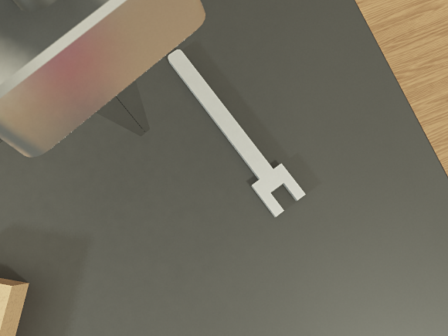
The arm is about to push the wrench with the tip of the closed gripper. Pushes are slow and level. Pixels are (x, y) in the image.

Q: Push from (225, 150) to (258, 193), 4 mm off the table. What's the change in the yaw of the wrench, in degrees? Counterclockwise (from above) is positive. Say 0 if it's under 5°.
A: 0
